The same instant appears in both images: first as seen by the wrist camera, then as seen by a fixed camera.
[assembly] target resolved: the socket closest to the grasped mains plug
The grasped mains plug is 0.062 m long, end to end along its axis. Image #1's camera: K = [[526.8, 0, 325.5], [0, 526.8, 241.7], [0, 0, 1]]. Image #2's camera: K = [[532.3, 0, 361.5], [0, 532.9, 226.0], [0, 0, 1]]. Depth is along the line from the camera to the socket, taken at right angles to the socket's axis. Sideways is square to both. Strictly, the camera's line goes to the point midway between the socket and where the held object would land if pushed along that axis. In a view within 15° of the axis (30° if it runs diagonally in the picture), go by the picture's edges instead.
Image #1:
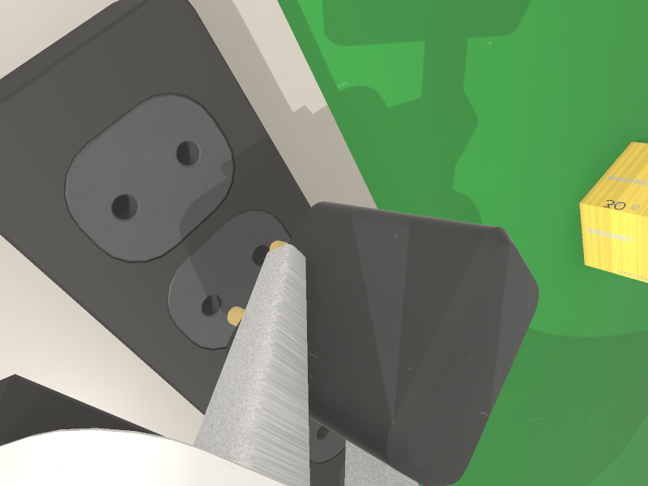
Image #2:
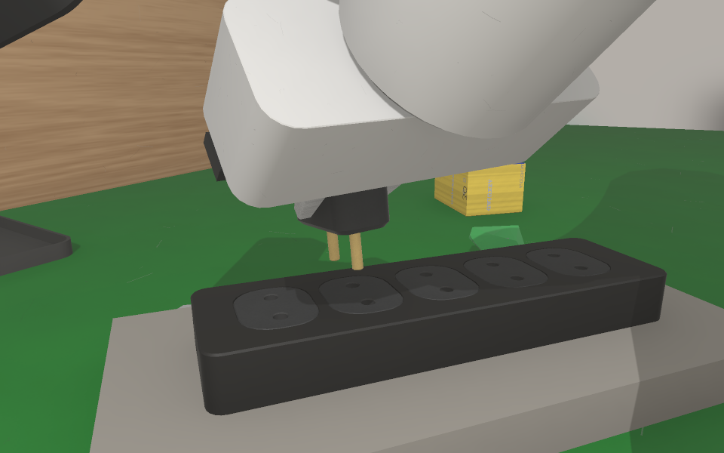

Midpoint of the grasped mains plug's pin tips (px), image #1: (255, 281)
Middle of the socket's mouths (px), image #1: (238, 280)
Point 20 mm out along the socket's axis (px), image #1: (281, 305)
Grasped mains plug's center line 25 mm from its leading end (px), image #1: (324, 306)
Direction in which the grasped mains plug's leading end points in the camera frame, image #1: [-0.68, -0.16, 0.72]
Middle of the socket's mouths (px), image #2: (359, 293)
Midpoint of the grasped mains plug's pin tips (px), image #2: (346, 264)
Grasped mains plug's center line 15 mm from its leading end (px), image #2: (342, 228)
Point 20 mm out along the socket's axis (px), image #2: (359, 247)
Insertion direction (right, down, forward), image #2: [0.01, 0.96, 0.28]
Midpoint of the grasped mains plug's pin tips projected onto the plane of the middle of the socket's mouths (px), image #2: (346, 294)
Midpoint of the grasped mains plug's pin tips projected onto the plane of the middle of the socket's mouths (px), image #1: (227, 265)
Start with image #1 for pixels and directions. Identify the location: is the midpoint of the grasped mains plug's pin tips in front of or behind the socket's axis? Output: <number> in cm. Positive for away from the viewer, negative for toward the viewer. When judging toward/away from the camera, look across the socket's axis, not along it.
-0.6
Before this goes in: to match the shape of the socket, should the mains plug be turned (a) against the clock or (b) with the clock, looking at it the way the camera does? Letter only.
b
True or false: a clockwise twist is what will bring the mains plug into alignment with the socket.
True
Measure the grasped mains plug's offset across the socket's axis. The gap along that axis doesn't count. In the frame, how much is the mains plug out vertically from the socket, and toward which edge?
2 mm, toward the top edge
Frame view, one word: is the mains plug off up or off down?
up
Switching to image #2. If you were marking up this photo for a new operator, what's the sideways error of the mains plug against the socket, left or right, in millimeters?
Left, 6 mm
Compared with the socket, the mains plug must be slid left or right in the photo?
Right
